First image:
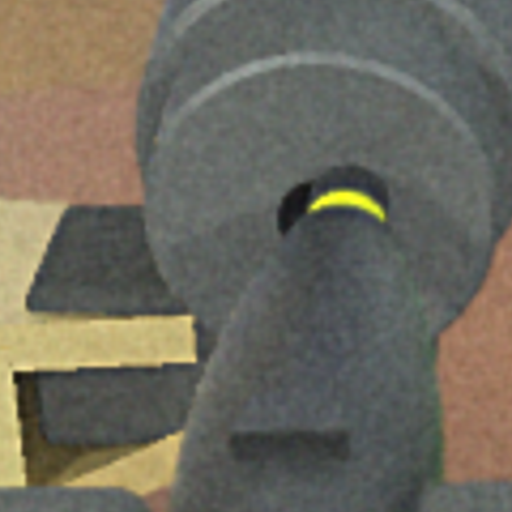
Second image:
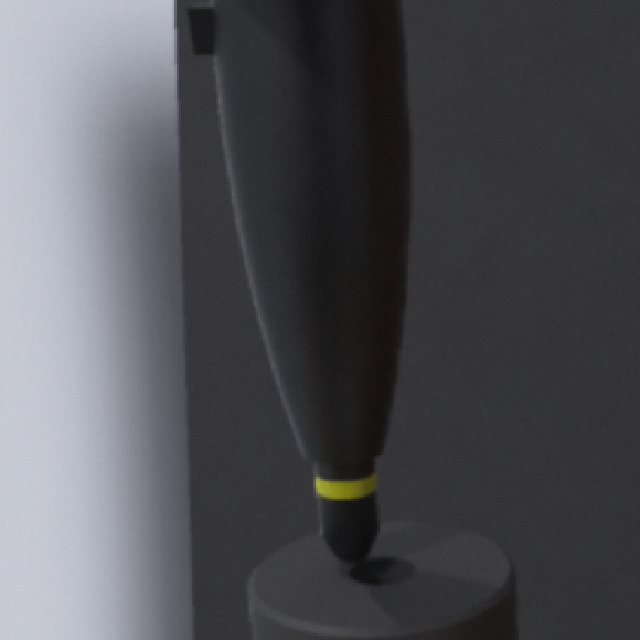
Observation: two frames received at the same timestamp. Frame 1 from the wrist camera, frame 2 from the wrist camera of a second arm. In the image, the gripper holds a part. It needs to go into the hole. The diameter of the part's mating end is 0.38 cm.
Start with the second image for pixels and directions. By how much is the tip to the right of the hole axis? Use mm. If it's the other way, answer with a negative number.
-1.9

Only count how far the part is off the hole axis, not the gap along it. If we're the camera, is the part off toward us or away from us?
away from us
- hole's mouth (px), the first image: [321, 220]
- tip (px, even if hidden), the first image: [351, 185]
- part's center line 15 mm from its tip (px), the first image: [330, 337]
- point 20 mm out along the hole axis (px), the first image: [288, 432]
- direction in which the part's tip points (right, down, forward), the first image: [-0.03, -0.49, 0.87]
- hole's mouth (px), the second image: [382, 571]
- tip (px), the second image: [352, 554]
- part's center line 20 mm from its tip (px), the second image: [326, 244]
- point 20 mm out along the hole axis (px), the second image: [360, 259]
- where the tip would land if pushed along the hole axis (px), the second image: [352, 561]
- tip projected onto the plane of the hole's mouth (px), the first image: [352, 180]
